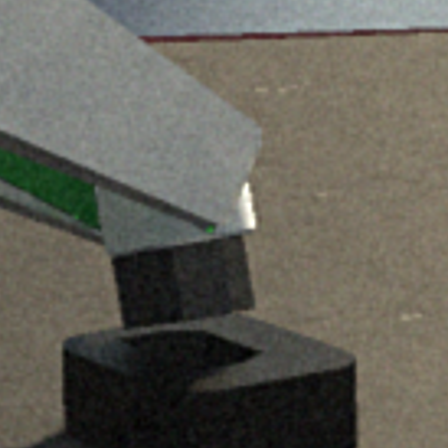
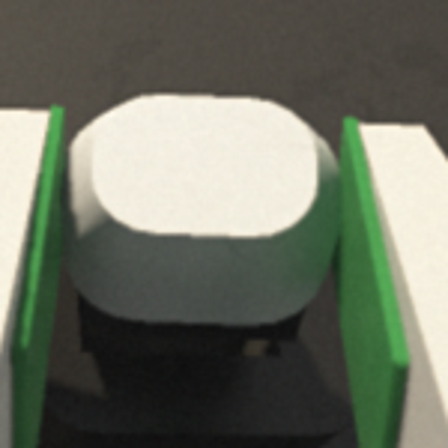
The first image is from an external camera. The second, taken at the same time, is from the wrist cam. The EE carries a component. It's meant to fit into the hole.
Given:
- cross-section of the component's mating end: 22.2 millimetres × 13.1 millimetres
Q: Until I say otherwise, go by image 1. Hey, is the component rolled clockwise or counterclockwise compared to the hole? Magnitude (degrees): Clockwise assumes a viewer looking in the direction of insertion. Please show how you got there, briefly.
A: Across its bottom, its midline runs from (153, 326) to (233, 311)
Matched to the hole, that would run from (155, 325) to (231, 311)
So it's rolled about 7° clockwise
Answer: Clockwise, 7 degrees
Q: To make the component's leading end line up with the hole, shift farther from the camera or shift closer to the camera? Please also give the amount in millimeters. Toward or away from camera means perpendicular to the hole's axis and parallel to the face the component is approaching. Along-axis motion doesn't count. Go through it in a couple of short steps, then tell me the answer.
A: Image 1: bottom at (193, 318), hole at (194, 347)
Image 2: bottom at (191, 280), hole at (177, 295)
Let g be the gap along the axis, d the offset away from image 1's camera, and s the offset to the right in image 1
s ≈ 0.0 mm
In image 1 it looks 4.2 mm out along the axis: 0.97 g + 0.25 d = 4.2
In image 2 it looks 0.2 mm across the axis (right is positive): -0.99 d - 0.14 s = 0.2
Solving: g = 4.4 mm, d = -0.2 mm
Answer: Farther, 0.2 mm
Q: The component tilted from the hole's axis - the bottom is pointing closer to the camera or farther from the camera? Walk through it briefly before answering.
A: If it were straight, the component would be seen about 76° from end-on
It's seen about 89° from end-on
Its tail end leans 89 - 76 = 13° farther from the camera, so its bottom points closer to the camera
Answer: Closer
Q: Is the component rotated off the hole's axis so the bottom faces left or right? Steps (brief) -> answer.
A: Bottom at (193, 318)
10 mm back along its center line: (181, 251)
If it were straight, that would be at (192, 252)
The difference has a component of 10.5 px left
At about 6.83 px/mm, that's 10.5 / 6.83 = 1.5 mm
Its tail end leans asin(1.5 / 10) = 9° that way, so its bottom points right
Answer: Right
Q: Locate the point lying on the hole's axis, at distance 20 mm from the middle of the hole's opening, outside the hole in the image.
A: (191, 214)
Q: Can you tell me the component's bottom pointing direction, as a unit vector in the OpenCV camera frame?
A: [0.17, 0.98, -0.10]
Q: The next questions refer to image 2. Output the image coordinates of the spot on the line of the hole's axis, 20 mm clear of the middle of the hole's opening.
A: (239, 217)
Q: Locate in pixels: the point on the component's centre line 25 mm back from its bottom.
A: (203, 179)
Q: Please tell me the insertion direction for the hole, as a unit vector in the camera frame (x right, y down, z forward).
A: [-0.30, 0.45, 0.84]
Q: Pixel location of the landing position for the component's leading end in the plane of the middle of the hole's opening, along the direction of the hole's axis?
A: (179, 296)
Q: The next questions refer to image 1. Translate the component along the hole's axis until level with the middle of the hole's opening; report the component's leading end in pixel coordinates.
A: (194, 348)
